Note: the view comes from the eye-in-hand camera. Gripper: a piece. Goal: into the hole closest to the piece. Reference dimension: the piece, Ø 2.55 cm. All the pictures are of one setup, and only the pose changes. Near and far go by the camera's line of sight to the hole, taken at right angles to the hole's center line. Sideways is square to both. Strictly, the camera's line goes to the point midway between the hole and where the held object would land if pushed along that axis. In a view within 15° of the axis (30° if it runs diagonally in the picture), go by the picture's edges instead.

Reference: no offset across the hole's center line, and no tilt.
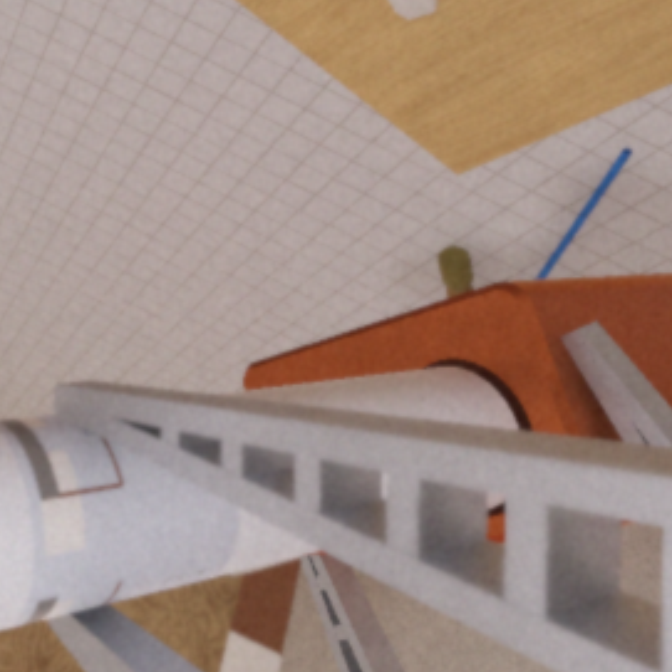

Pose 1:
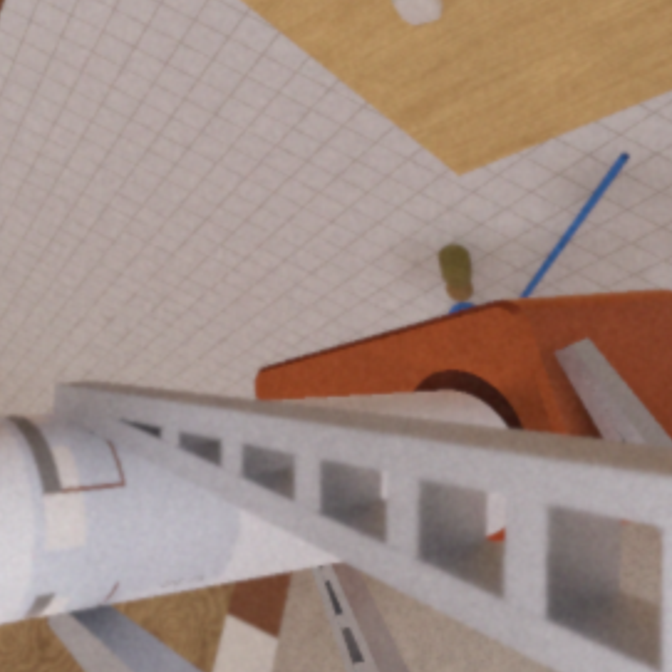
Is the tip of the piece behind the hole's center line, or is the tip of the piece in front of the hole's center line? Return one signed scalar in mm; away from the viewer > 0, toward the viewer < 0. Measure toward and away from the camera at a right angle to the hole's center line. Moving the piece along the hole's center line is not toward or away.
-7.8

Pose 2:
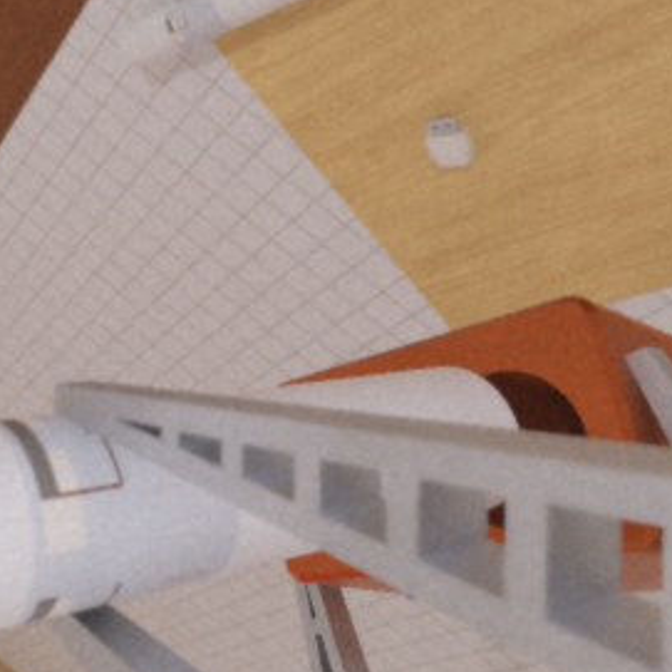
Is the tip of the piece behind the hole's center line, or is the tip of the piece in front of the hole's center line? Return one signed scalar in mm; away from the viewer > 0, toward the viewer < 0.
6.4
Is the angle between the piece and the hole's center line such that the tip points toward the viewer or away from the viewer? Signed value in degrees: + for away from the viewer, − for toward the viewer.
-1

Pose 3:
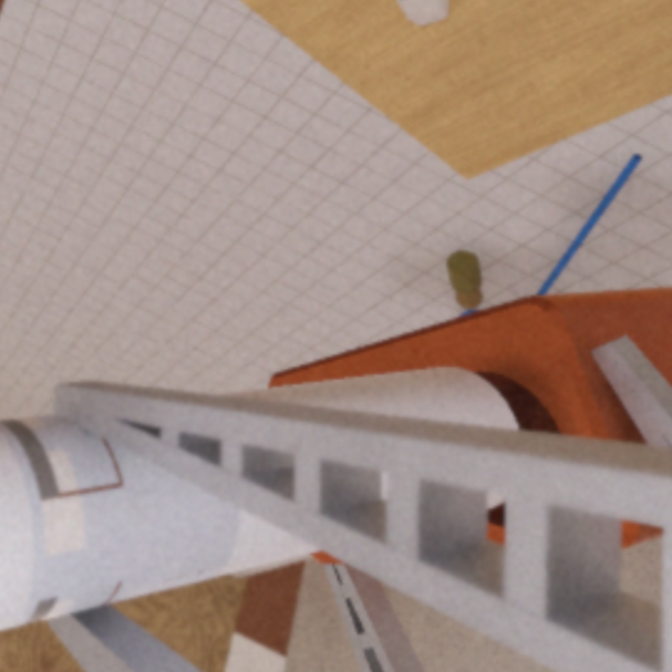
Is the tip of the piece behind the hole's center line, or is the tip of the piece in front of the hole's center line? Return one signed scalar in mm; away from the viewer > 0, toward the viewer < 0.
0.5
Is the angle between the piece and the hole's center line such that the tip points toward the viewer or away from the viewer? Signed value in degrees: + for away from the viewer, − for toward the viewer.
0

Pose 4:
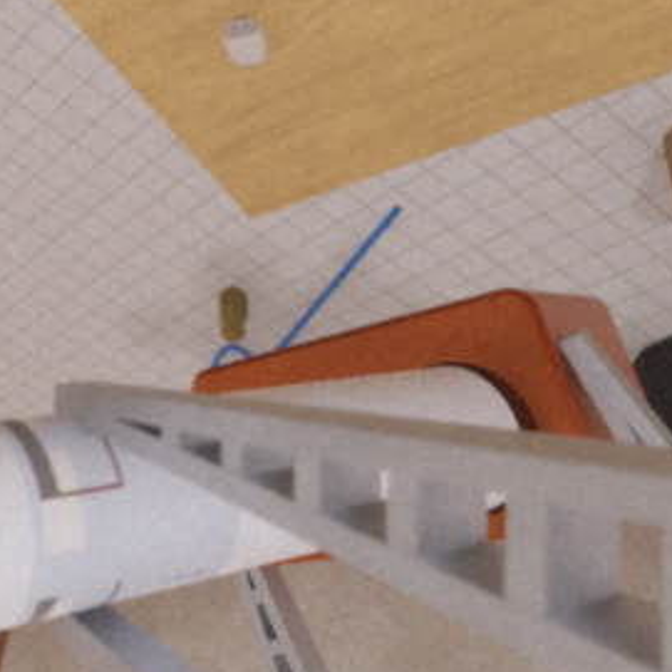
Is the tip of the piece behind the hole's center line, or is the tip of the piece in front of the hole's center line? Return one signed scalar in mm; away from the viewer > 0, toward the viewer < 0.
-2.2
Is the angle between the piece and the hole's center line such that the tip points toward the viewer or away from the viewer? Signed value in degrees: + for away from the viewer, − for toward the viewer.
-18

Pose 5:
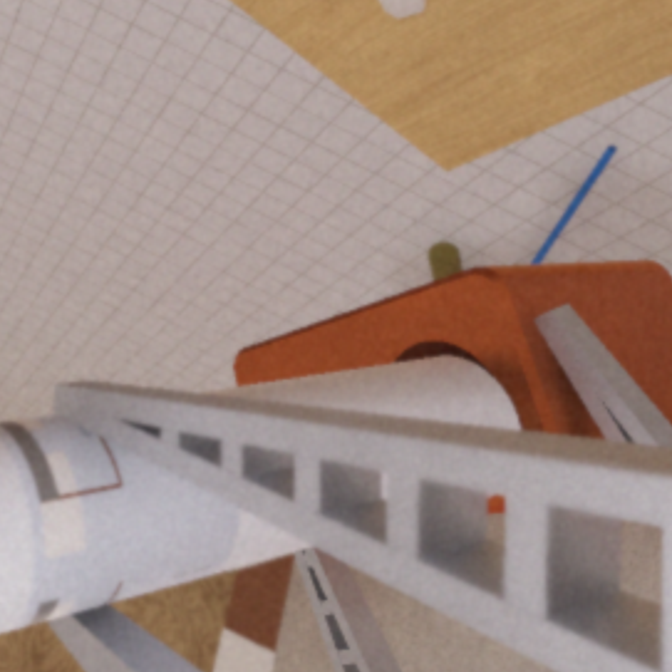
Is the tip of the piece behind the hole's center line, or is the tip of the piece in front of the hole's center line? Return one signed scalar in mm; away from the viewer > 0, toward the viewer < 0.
-6.5
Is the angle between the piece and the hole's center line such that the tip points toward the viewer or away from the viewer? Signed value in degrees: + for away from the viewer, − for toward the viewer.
-1

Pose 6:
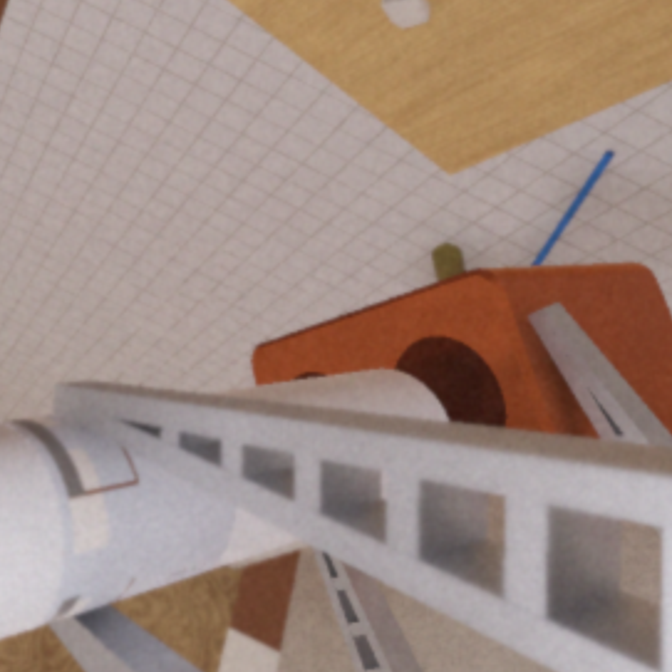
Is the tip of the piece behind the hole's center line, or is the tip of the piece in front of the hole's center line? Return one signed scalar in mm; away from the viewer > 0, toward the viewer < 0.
-2.6
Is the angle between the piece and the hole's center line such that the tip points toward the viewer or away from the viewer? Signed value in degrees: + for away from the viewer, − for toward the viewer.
10

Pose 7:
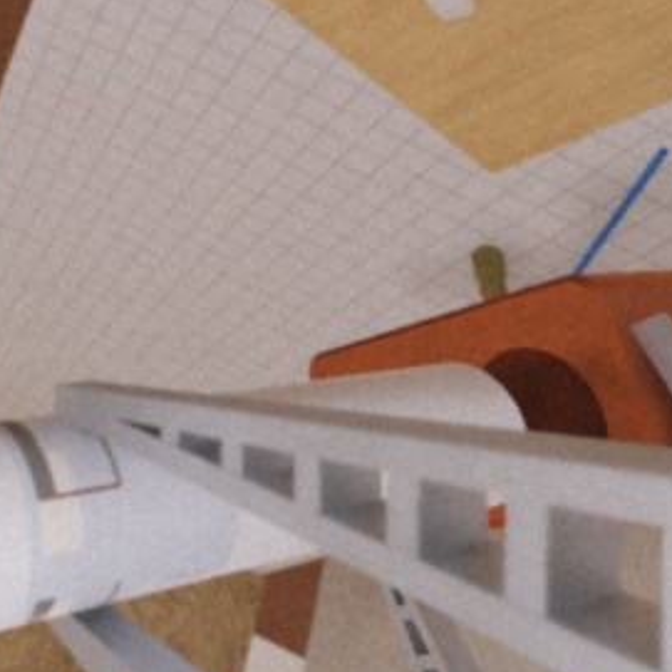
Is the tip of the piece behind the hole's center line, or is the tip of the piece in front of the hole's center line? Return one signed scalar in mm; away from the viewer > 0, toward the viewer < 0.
-0.3
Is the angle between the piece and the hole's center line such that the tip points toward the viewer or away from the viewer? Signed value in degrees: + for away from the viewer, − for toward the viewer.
0
